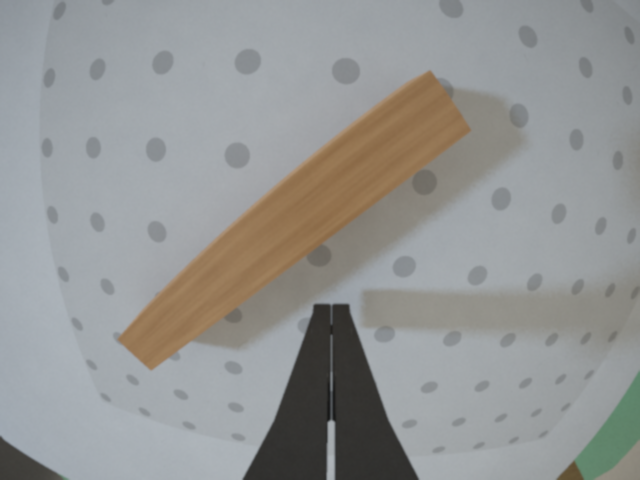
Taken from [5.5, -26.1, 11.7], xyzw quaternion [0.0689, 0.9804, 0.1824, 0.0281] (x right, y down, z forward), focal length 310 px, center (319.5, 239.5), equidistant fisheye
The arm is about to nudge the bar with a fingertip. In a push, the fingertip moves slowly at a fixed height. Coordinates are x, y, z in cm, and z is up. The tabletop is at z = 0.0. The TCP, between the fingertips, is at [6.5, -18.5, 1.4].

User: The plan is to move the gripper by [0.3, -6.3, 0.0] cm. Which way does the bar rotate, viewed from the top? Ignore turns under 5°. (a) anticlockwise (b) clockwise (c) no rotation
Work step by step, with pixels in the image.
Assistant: The push goes from [331, 323] to [298, 172].
In the image, it goes mostly up.
The center of mass is at [255, 244].
The push's line passes right of the center of mass.
Pushing up, right of the center of mass, turns it counterclockwise.
Answer: a
